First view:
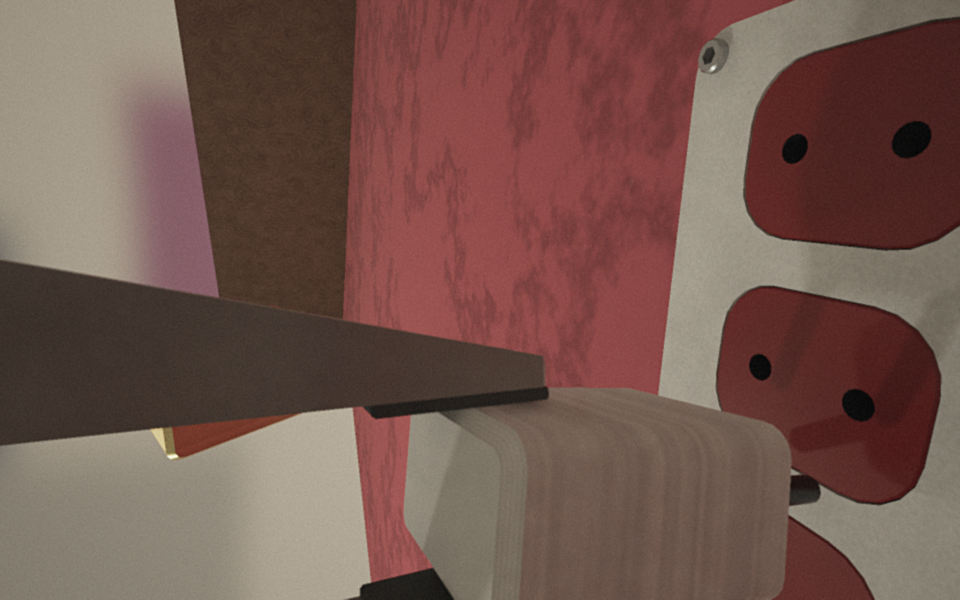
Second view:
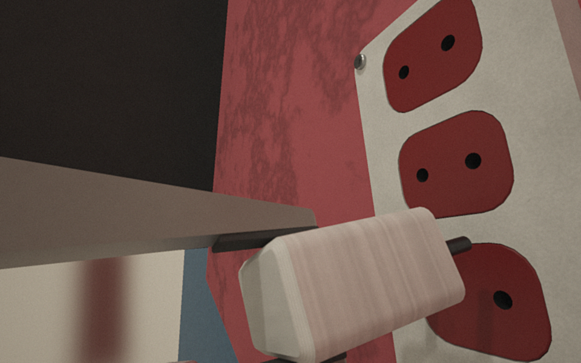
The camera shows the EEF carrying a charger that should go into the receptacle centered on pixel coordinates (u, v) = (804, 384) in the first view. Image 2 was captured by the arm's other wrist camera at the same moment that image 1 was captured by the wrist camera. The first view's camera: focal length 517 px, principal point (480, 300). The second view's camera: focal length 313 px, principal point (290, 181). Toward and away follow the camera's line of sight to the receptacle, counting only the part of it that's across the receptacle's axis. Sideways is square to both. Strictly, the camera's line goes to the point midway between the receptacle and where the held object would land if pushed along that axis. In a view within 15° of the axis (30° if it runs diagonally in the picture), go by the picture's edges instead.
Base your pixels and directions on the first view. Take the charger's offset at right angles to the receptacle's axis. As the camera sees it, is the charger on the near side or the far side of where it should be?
the far side

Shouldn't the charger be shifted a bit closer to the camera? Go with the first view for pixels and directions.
Yes

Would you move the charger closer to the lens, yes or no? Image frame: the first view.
Yes

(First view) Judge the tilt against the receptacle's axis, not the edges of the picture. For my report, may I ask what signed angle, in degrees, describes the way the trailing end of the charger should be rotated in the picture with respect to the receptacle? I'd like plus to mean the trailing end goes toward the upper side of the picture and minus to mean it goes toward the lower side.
-4°

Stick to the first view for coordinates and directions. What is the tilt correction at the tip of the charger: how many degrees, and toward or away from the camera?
6° toward the camera

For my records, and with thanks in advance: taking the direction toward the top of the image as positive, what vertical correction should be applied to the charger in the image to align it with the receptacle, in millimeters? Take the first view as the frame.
+13.2 mm

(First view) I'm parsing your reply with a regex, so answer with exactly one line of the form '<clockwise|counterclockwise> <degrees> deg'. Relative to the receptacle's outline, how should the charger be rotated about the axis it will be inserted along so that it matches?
clockwise 11 deg

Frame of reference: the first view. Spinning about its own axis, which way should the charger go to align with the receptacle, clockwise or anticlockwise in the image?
It should go clockwise.
